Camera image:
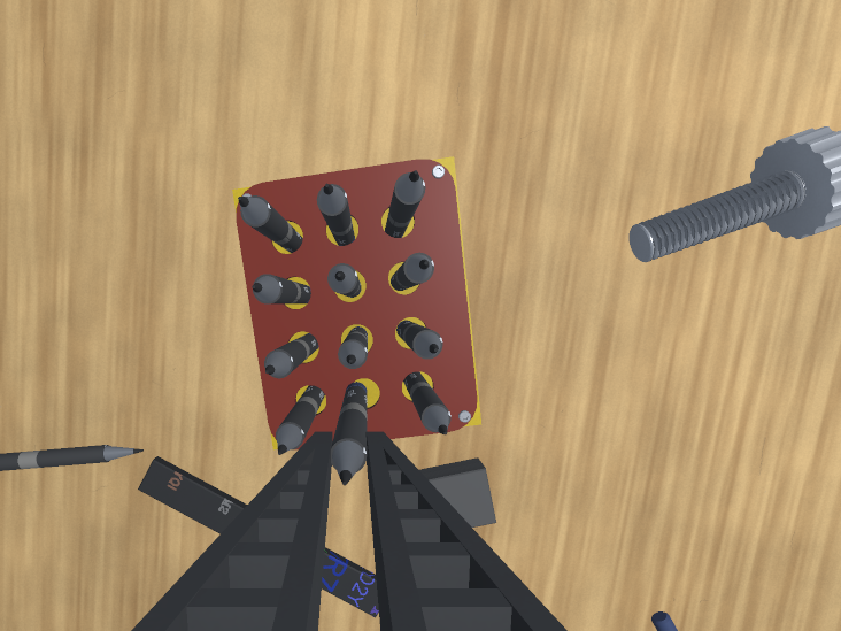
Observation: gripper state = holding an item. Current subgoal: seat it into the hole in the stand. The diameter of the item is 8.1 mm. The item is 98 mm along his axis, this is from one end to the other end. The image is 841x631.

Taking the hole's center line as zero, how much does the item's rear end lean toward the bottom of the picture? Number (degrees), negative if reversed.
0
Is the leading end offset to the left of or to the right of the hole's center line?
Left
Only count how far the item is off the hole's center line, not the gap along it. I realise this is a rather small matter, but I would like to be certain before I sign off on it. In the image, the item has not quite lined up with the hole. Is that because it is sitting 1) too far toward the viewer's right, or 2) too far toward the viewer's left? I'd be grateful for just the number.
2
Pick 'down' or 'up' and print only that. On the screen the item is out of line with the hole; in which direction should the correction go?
down
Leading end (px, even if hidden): x=356, y=392
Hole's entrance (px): x=363, y=394
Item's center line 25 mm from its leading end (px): x=354, y=405
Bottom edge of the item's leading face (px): x=356, y=400
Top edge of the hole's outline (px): x=364, y=378
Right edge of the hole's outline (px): x=379, y=394
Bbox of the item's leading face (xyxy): [348, 384, 364, 400]
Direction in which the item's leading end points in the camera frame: [0.04, -0.13, 0.99]
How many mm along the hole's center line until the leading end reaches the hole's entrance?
Unclear when looking along the axis: roughly 0 to 9 mm. A look from the side would settle it.
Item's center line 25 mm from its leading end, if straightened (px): x=354, y=405
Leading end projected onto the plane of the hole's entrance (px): x=356, y=390
